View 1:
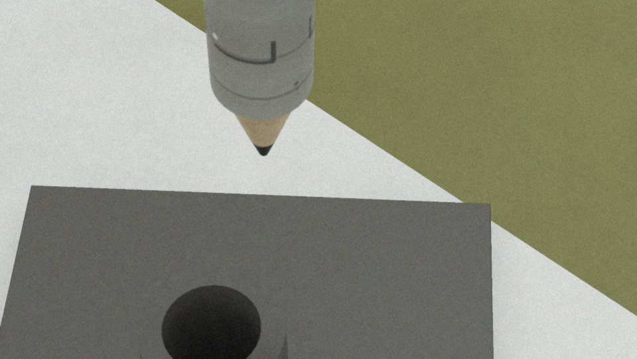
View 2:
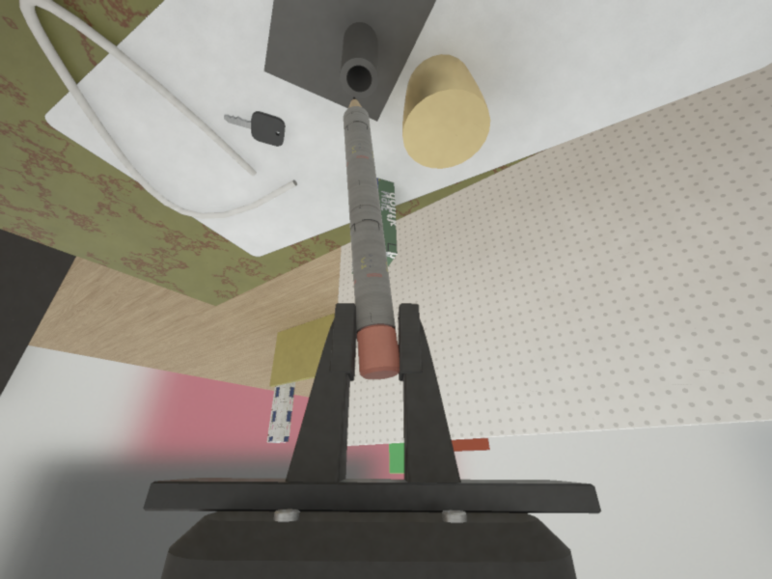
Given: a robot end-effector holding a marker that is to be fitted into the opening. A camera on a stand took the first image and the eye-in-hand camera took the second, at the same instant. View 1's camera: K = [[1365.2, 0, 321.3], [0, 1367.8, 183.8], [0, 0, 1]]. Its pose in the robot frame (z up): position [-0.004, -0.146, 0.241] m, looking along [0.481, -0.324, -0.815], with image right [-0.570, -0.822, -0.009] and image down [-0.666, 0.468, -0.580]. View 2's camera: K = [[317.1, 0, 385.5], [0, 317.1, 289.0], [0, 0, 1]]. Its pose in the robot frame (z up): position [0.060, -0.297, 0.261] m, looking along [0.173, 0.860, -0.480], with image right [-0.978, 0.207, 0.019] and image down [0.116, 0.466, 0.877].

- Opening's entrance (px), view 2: [359, 79]
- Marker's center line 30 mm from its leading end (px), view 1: [259, 17]
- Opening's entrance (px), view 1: [211, 328]
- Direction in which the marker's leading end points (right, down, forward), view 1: [-0.02, 0.51, 0.86]

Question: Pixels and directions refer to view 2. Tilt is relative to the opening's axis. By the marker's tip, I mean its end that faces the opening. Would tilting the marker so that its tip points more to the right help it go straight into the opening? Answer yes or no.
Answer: yes

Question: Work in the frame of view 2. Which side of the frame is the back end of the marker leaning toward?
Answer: Right
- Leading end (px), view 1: [263, 152]
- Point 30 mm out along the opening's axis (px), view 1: [195, 223]
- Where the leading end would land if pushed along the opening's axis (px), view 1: [274, 299]
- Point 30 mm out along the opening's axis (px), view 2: [358, 108]
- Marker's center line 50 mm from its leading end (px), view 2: [360, 161]
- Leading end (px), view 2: [354, 98]

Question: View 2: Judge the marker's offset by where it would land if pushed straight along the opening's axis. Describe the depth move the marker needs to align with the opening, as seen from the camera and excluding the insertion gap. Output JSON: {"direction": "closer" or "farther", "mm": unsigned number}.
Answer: {"direction": "farther", "mm": 11.0}
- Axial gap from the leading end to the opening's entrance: 39.5 mm
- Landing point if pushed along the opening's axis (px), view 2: [356, 59]
